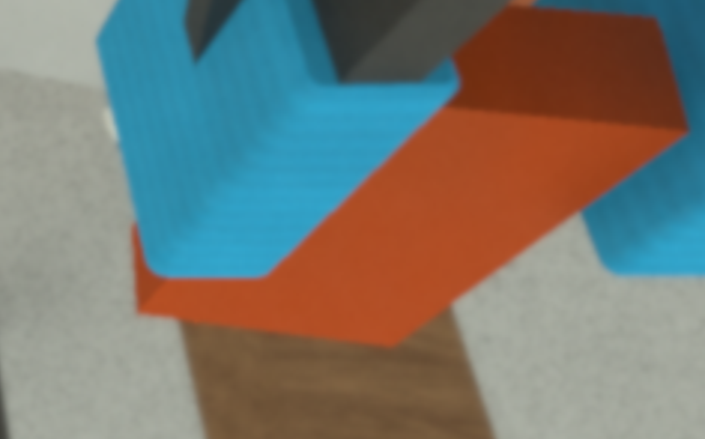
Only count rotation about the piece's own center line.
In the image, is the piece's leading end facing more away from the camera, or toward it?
Away
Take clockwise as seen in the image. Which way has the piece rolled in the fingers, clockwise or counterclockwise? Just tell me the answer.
Clockwise
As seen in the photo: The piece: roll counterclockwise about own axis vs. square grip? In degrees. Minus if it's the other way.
-8
